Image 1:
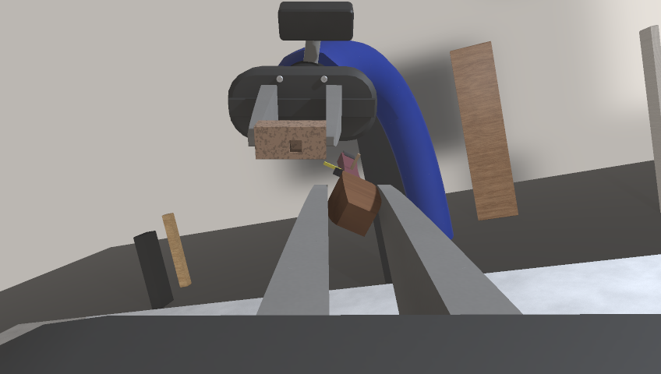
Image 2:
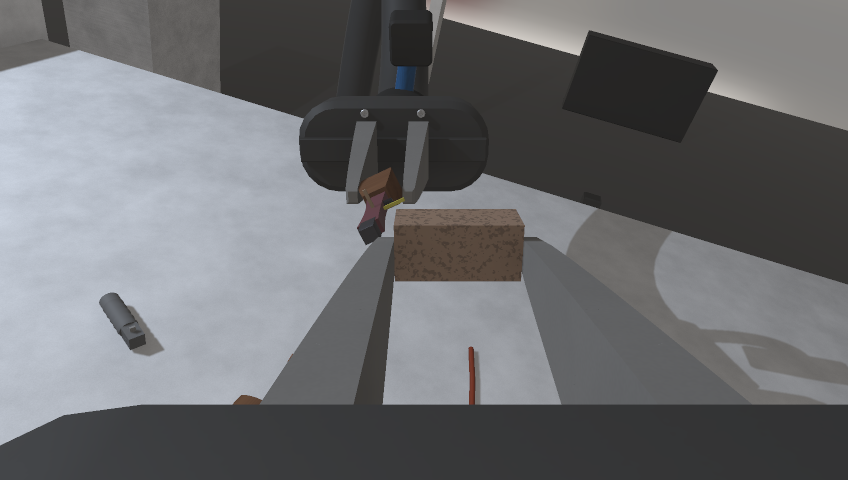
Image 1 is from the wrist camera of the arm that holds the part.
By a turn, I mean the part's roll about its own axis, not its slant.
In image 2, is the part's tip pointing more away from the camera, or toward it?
Toward
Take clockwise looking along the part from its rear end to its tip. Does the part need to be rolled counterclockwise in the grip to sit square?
Yes
